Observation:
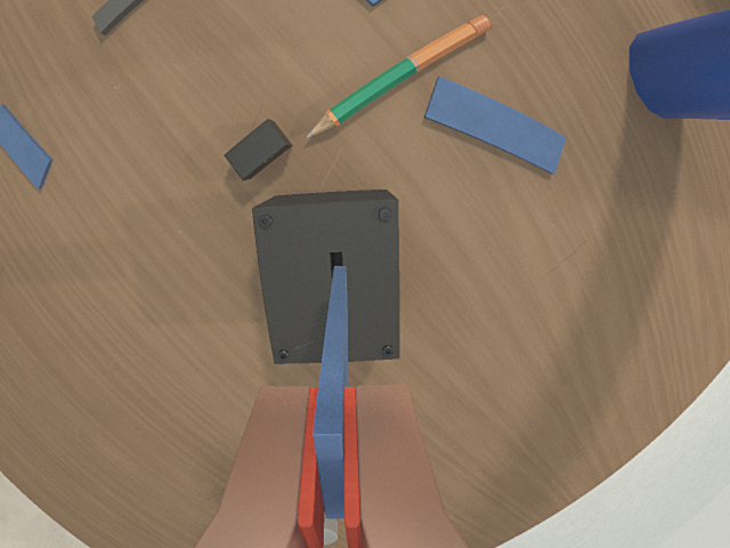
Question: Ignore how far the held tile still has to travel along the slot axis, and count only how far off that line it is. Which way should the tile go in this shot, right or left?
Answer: It should go left.
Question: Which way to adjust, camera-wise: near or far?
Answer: Far.
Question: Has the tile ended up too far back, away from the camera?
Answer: No
